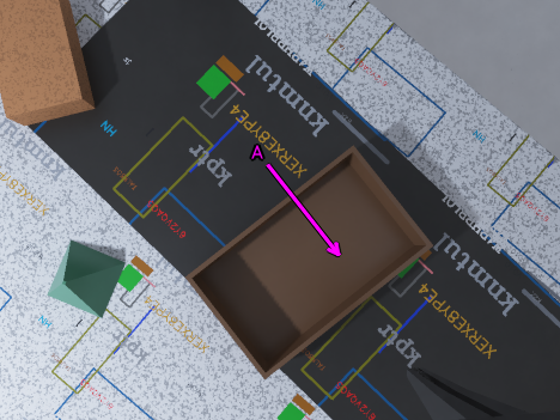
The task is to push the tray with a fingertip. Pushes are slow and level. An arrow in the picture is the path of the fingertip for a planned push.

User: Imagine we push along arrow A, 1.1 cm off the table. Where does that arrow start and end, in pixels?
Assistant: From (268, 165) to (338, 254)

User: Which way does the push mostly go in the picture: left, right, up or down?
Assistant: down

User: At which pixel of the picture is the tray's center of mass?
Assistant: (307, 260)

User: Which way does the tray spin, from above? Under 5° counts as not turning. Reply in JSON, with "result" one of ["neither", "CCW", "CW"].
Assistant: {"result": "CW"}
